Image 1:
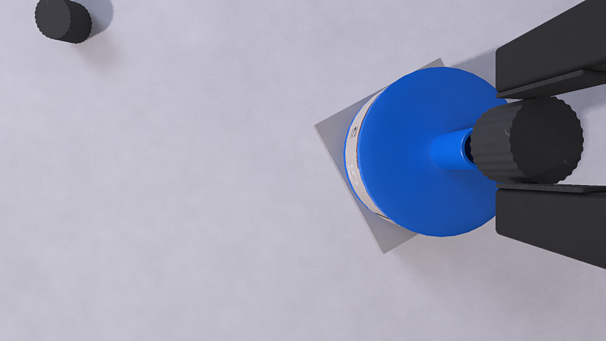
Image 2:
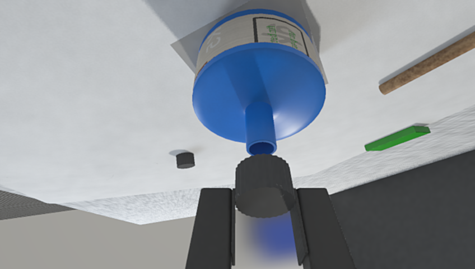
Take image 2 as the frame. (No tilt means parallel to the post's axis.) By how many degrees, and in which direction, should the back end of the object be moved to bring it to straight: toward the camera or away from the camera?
7°, away from the camera
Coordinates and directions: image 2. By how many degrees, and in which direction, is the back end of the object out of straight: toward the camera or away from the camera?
7°, toward the camera
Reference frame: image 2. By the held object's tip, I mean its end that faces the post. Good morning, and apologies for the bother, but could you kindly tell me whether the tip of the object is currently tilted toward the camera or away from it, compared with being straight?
Away
